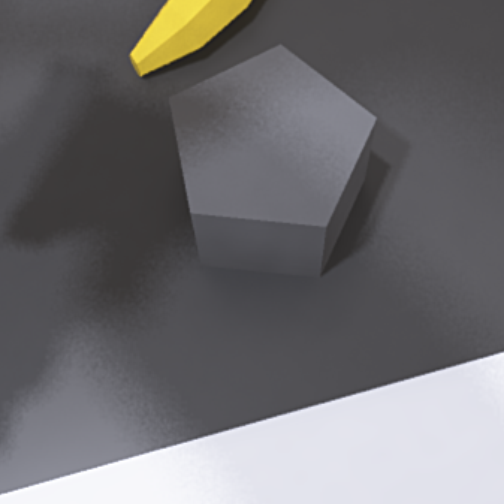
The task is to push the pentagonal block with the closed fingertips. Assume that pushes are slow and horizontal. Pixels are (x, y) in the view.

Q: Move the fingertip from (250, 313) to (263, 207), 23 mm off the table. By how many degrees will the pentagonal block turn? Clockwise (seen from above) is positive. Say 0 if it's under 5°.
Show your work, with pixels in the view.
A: In the view, it goes mostly up.
The center of mass is at (269, 169).
The push's line passes through the center of mass.
Pushing up, through the center of mass, slides it with almost no turn.
Answer: 0
